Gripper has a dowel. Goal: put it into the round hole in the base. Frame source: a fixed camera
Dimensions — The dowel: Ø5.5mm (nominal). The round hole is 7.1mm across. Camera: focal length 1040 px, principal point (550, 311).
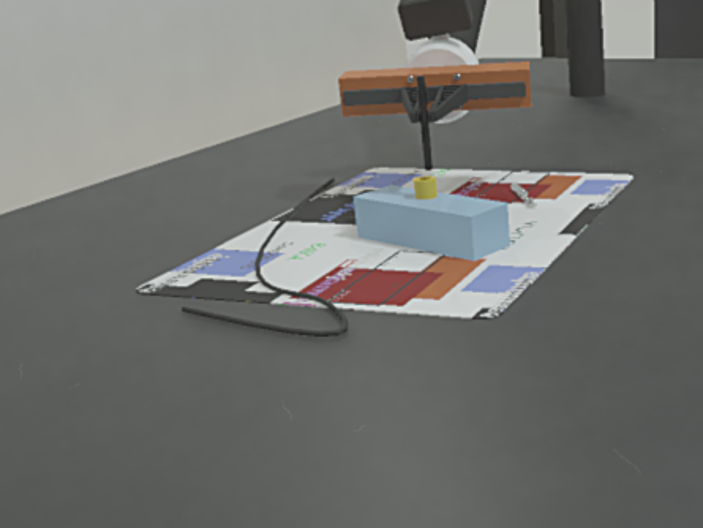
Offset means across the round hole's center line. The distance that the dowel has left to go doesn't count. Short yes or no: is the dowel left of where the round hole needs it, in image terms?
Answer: No
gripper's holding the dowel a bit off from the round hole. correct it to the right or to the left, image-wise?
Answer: to the left
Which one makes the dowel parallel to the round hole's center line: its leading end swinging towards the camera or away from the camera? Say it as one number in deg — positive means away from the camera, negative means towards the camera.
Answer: +3
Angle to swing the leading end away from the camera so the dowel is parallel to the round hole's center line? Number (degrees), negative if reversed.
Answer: +3
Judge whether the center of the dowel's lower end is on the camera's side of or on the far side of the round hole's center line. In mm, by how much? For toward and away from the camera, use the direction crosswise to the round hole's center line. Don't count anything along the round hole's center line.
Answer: Can't tell exactly from this view: probably between 9.0 mm to the camera's side and 10.0 mm to the far side. I'd look again from closer, or from another side.
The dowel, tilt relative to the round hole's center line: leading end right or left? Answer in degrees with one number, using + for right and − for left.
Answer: 0
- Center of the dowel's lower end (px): (428, 170)
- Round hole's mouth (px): (424, 178)
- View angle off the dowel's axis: 81°
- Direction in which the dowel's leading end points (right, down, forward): [0.05, 0.95, 0.30]
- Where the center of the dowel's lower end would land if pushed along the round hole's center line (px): (429, 177)
